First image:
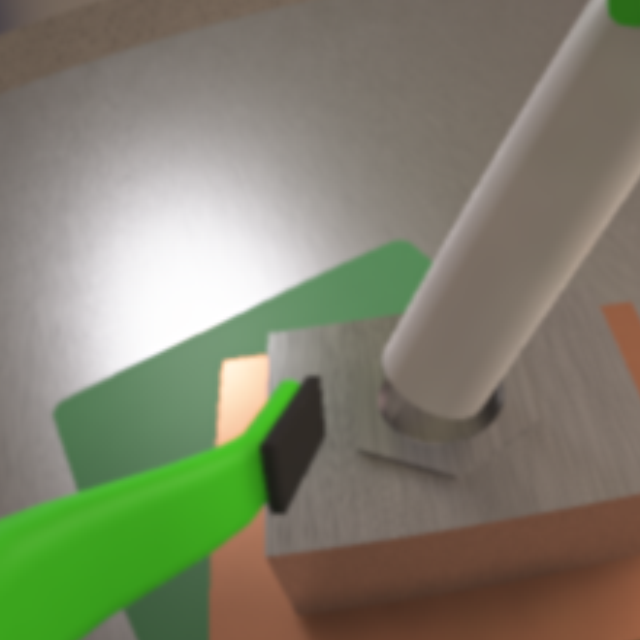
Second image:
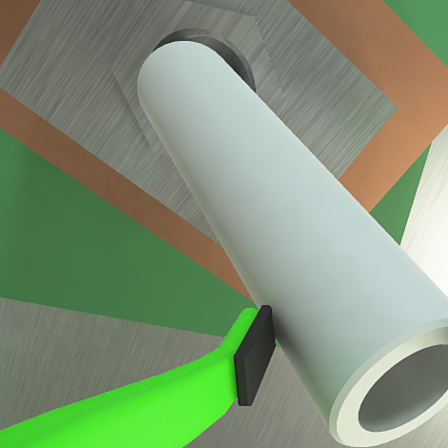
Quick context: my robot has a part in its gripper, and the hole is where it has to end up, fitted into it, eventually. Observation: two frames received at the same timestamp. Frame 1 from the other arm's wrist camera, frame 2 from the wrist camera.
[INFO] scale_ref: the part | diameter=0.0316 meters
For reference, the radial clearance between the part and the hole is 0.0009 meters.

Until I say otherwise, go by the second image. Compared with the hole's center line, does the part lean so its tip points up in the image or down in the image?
up
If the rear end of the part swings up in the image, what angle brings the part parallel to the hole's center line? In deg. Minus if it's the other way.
18.4
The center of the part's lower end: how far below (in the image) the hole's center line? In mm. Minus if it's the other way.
0.6
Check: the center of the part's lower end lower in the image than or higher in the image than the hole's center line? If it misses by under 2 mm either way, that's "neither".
neither
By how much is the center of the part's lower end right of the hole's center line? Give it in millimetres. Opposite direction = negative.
-2.7
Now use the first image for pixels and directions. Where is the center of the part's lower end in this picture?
(433, 377)
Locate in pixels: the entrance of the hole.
(441, 395)
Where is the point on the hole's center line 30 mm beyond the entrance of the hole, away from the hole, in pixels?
(432, 318)
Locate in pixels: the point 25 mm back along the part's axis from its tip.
(475, 310)
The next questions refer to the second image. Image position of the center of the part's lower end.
(187, 90)
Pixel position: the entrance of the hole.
(201, 87)
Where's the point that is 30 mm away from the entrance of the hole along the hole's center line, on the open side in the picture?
(182, 92)
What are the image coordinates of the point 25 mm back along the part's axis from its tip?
(211, 122)
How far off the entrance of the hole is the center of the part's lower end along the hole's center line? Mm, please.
10.0 mm
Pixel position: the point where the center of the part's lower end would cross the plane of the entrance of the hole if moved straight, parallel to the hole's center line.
(194, 89)
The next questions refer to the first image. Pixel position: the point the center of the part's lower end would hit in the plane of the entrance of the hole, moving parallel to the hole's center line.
(436, 401)
